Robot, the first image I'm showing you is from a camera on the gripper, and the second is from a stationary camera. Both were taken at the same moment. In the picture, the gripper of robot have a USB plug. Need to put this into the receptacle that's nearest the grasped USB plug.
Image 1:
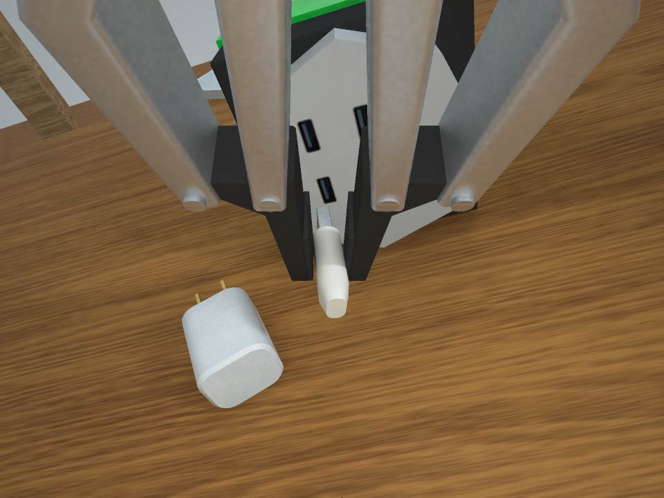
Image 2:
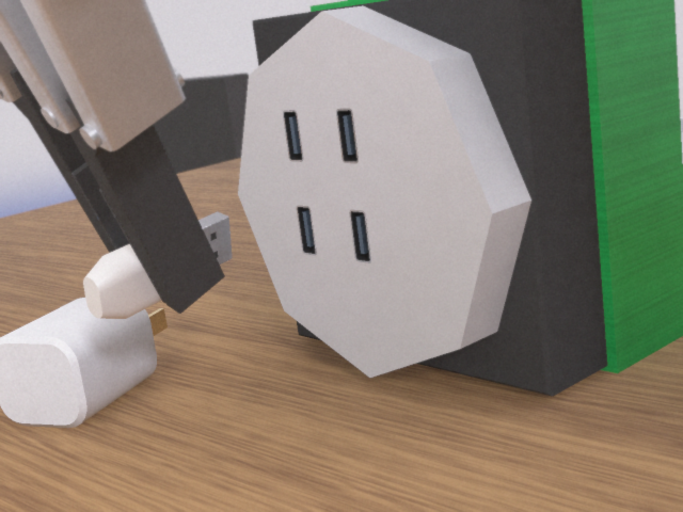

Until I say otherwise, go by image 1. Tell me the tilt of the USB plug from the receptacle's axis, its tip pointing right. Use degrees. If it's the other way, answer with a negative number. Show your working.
Tip at (322,218)
30 mm back along its center line: (332,282)
If it were straight, that would be at (321,277)
The difference has a component of 10.4 px right
At about 3.16 px/mm, that's 10.4 / 3.16 = 3.3 mm
Its tail end leans asin(3.3 / 30) = 6° that way, so its tip points left
Final answer: -6

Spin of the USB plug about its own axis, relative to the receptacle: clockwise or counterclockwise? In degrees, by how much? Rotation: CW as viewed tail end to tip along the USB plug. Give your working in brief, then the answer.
Across its tip, its midline runs from (316,219) to (328,218)
Matched to the receptacle, that would run from (316,220) to (328,216)
So it's rolled about 15° clockwise
Final answer: clockwise, 15°

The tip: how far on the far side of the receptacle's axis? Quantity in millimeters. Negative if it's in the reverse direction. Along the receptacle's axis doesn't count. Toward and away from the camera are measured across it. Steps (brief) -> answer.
Image 1: tip at (322,218), receptacle at (326,190)
Image 2: tip at (225,235), receptacle at (306,230)
Let g be the gap along the axis, d the offset away from image 1's camera, and s the offset to the right in image 1
s ≈ -1.5 mm
In image 1 it looks 10.3 mm out along the axis: 0.55 g + 0.83 d + 0.01 s = 10.3
In image 2 it looks 19.8 mm out along the axis: 0.8 g + 0.31 d - 0.52 s = 19.8
Solving: g = 25.5 mm, d = -4.5 mm
Final answer: -4.5
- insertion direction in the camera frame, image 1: [0.00, -0.67, 0.74]
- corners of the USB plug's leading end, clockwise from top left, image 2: (217,211), (229,216), (233,258), (220,253)
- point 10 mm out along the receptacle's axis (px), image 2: (277,239)
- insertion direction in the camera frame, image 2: [0.74, -0.25, 0.62]
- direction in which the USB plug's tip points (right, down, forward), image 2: [0.66, -0.37, 0.65]
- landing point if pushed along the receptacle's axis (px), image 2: (303,212)
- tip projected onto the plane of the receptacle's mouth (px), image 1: (323,180)
